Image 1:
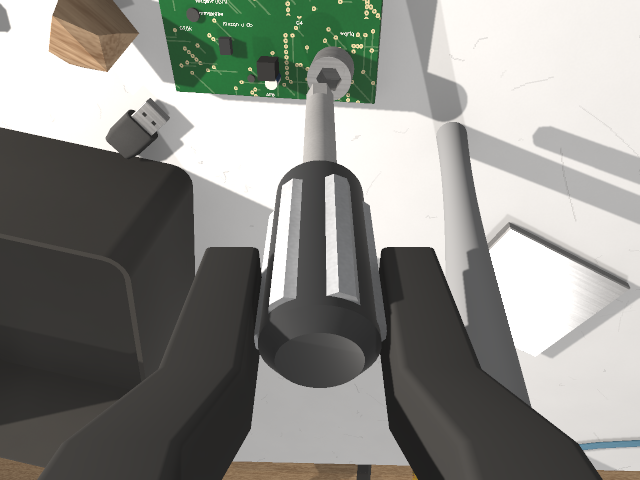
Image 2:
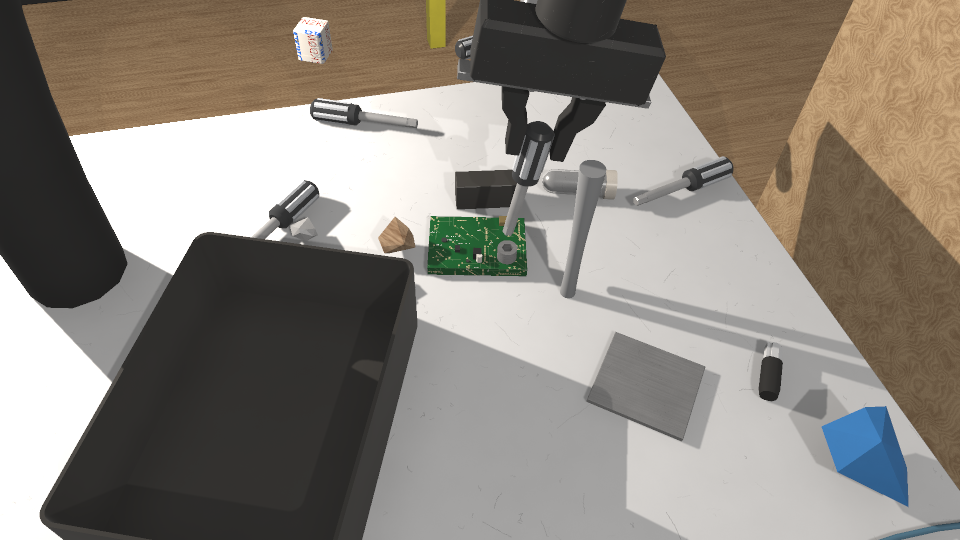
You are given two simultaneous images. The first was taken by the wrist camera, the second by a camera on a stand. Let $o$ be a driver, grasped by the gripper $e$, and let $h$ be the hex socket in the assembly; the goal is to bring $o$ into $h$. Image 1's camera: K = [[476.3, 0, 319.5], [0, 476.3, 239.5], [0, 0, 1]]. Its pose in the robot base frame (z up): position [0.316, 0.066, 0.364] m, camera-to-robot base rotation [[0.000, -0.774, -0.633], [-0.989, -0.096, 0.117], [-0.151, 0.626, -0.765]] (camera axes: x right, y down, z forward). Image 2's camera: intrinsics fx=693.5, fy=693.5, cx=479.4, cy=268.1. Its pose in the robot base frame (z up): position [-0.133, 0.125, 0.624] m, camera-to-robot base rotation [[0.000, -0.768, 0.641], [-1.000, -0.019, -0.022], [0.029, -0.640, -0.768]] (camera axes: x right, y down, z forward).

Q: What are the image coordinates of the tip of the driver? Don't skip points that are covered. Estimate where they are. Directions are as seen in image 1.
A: (319, 93)

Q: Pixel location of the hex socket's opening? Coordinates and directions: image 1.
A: (328, 79)

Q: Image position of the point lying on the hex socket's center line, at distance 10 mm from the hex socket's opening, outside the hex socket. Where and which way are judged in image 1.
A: (325, 89)

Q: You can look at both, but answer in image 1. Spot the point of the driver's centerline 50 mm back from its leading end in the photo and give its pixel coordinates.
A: (319, 171)

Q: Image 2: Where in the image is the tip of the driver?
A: (507, 232)

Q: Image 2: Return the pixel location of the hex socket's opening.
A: (507, 247)

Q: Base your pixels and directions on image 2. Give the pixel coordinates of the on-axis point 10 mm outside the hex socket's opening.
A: (508, 239)

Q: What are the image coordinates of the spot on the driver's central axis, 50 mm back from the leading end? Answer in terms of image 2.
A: (521, 188)

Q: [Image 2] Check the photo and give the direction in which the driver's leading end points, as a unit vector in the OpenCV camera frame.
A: [-0.18, 0.63, 0.76]

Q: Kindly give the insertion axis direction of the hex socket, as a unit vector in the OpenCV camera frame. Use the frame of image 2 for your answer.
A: [-0.03, 0.64, 0.77]

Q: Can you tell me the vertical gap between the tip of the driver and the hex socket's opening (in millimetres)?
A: 17 mm

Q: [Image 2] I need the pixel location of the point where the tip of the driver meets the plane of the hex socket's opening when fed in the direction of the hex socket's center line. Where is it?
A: (506, 246)

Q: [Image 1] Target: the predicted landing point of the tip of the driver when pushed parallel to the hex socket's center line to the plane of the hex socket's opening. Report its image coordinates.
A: (326, 75)

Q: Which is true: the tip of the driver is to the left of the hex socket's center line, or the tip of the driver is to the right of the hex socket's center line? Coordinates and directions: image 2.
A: Left

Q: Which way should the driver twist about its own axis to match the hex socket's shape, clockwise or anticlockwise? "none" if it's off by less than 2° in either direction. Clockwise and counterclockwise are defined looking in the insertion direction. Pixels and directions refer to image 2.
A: none

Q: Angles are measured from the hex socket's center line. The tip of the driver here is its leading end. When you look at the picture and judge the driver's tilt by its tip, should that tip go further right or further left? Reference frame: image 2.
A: The tip should go further right.

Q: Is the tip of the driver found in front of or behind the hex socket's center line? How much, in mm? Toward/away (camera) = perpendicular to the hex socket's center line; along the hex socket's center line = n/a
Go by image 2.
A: Behind, 1 mm

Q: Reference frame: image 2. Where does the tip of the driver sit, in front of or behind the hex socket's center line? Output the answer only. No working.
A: Behind

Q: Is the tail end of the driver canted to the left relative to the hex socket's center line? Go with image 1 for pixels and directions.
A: No

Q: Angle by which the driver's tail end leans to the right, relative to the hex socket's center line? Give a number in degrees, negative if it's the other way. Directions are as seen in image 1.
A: 8

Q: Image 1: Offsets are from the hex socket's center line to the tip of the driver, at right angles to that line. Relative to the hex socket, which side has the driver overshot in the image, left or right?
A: Left

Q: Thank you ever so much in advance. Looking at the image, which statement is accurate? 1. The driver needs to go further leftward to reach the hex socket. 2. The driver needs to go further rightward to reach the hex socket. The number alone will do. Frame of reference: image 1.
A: 2

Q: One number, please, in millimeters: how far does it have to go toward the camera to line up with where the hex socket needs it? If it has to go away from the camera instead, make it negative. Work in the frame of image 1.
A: -1 mm

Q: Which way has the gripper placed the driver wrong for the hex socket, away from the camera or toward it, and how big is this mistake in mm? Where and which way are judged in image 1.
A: Toward the camera, 1 mm.
